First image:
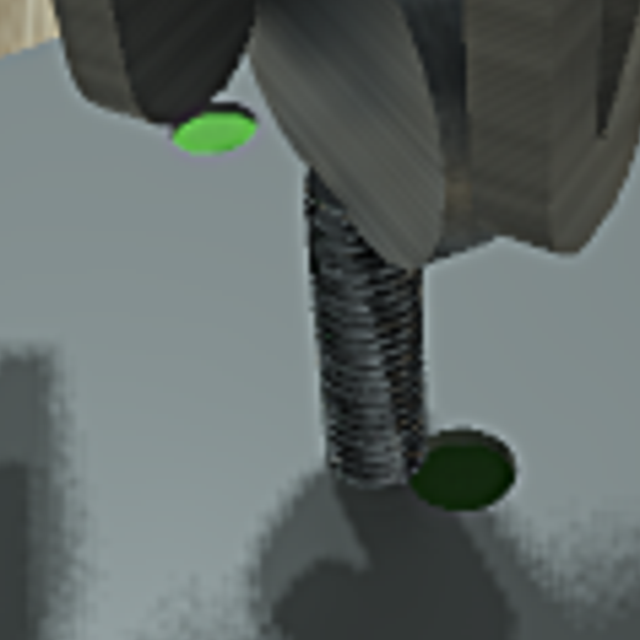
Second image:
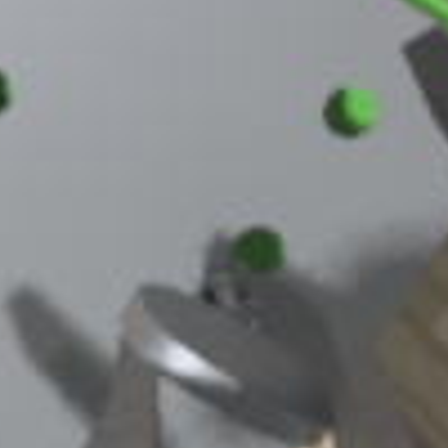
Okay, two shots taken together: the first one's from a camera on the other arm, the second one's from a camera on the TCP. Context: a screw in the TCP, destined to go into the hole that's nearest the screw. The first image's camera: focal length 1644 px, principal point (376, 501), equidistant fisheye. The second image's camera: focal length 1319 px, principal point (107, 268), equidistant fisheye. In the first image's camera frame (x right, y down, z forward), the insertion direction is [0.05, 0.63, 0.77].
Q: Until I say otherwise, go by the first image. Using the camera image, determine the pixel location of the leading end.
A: (376, 454)
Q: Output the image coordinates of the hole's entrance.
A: (461, 469)
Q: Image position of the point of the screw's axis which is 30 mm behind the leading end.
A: (359, 143)
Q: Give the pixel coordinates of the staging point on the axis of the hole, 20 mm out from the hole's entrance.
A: (459, 284)
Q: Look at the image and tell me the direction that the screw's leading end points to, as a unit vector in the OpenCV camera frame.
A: [0.04, 0.66, 0.75]
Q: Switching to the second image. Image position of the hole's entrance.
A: (258, 251)
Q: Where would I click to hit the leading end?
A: (223, 275)
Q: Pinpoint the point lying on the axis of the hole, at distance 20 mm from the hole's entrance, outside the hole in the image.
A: (266, 296)
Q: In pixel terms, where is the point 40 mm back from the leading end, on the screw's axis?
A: (231, 370)
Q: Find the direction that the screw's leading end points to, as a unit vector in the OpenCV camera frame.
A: [0.06, -0.31, 0.95]
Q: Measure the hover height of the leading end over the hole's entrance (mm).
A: 2 mm
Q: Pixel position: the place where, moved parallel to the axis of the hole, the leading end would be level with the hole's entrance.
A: (223, 271)
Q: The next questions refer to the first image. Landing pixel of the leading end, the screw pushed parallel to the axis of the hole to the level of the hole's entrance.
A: (377, 470)
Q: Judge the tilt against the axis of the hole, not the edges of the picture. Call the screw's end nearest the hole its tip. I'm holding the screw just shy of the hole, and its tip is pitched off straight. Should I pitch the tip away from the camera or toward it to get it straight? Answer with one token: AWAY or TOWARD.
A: AWAY
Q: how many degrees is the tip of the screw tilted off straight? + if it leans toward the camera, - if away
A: +2°
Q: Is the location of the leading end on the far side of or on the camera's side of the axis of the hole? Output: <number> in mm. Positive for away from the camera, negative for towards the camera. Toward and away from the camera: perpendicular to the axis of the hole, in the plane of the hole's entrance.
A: 0
